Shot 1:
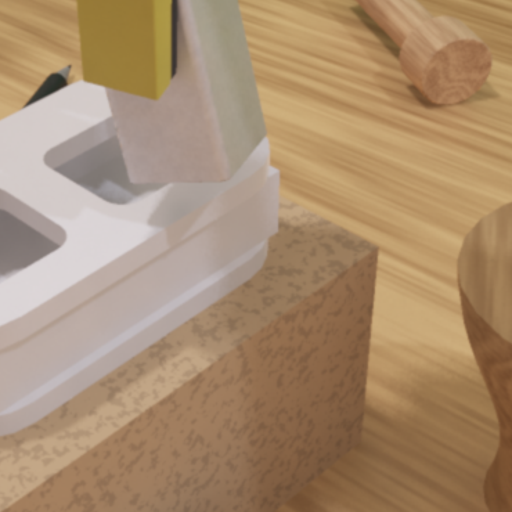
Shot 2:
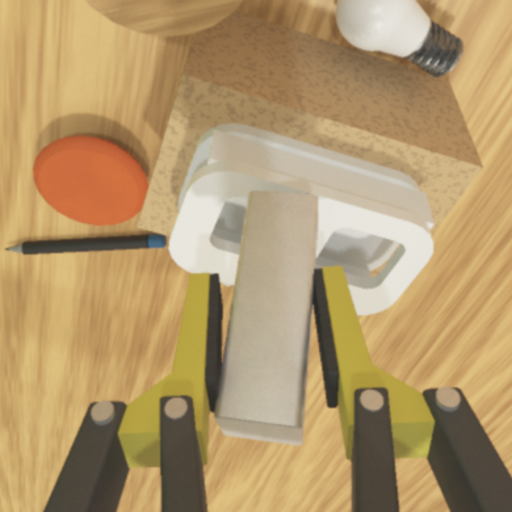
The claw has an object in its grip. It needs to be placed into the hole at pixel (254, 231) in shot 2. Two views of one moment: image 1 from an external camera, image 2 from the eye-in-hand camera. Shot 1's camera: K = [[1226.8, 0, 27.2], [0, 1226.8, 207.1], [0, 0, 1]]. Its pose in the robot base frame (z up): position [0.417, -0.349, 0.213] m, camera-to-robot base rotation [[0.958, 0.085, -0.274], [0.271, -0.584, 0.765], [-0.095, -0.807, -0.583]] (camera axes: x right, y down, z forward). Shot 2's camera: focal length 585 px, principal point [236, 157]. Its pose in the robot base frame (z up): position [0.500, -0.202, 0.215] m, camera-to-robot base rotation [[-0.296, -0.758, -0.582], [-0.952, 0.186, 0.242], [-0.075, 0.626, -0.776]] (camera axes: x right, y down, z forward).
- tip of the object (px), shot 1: [199, 158]
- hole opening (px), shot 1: [125, 155]
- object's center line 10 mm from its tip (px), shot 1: [186, 106]
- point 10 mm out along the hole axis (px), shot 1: [123, 111]
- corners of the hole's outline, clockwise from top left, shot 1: [32, 158], [128, 106], [220, 153], [122, 211]
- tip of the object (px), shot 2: [284, 210]
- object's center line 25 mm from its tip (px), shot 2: [275, 291]
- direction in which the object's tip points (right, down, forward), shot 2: [0.14, -0.81, 0.58]
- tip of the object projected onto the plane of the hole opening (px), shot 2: [284, 185]
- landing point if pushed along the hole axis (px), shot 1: [199, 206]

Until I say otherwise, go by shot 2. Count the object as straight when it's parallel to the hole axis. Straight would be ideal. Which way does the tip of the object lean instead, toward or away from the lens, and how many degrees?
Toward the lens, 15°

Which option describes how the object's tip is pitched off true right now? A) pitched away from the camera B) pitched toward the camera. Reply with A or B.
B

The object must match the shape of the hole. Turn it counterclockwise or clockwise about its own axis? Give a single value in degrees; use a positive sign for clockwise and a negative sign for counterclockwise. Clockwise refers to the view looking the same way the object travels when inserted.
22

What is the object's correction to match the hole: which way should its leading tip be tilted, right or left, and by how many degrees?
Left, 4 degrees

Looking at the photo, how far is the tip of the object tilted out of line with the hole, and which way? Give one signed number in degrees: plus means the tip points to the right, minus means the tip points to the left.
4°

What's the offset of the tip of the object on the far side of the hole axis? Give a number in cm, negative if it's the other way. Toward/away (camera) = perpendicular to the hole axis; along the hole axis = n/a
-2.03

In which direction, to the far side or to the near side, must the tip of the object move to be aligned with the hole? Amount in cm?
2.03 cm to the far side

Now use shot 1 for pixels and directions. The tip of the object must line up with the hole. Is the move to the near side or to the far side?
far side

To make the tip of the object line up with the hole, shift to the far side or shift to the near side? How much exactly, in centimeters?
1.77 cm to the far side
